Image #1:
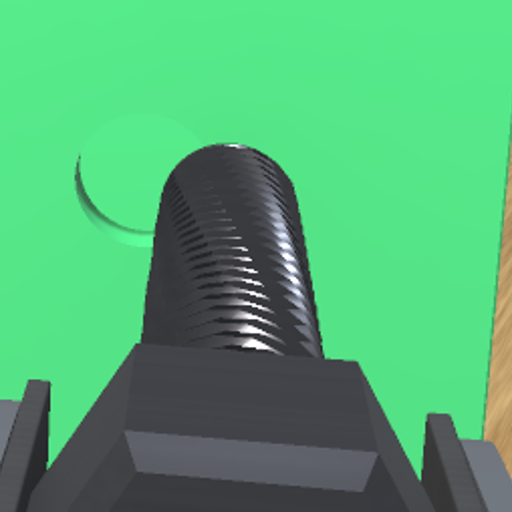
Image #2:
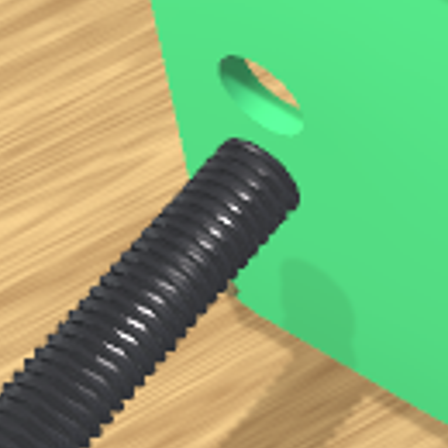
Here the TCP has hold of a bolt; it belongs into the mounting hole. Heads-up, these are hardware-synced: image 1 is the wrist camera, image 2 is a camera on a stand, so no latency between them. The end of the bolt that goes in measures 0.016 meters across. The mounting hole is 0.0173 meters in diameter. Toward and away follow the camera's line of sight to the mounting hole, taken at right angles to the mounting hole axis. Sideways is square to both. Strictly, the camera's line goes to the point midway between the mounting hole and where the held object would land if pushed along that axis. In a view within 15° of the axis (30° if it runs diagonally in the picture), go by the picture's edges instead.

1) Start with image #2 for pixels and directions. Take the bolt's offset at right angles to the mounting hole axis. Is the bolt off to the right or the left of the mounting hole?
It's off to the right.
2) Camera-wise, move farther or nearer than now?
Farther
